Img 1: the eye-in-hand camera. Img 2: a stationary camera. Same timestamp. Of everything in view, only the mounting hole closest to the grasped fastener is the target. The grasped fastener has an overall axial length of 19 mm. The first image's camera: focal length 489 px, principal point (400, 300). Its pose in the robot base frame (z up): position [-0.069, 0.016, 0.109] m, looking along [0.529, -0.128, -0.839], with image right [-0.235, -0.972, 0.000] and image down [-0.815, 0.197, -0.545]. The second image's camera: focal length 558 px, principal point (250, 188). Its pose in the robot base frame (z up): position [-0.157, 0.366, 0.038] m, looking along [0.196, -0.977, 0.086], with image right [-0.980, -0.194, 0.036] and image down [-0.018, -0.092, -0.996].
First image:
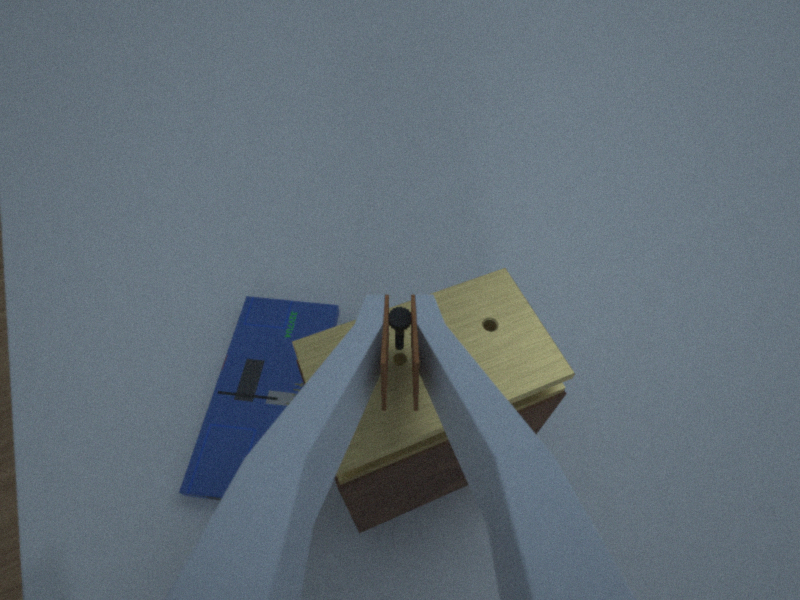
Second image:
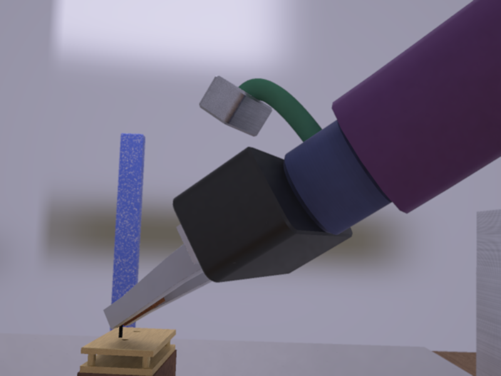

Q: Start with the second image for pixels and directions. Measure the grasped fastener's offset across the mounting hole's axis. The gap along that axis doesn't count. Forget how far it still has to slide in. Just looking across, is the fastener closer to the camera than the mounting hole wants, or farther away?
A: farther away
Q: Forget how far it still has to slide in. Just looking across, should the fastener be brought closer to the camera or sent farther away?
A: closer
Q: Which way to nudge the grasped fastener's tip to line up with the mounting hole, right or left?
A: Right
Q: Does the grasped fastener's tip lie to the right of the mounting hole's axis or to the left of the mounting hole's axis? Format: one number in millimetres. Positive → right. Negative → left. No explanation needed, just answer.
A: -3.1
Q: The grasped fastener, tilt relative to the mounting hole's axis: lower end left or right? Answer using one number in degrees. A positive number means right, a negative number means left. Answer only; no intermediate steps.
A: 0
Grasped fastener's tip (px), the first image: (399, 346)
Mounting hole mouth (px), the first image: (400, 358)
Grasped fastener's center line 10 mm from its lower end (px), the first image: (399, 331)
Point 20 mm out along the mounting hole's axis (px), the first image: (400, 327)
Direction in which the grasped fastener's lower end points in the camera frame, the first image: [-0.01, 0.54, 0.84]
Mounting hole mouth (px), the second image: (124, 339)
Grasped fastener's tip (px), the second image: (120, 337)
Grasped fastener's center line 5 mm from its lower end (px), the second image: (120, 330)
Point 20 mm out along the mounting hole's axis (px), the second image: (126, 310)
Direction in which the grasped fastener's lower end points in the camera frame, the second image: [-0.04, 0.99, -0.09]
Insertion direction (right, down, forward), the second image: [-0.04, 1.00, -0.09]
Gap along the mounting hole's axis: 1.2 mm
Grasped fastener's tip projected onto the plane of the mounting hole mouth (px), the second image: (120, 339)
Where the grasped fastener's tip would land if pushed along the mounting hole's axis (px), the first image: (399, 347)
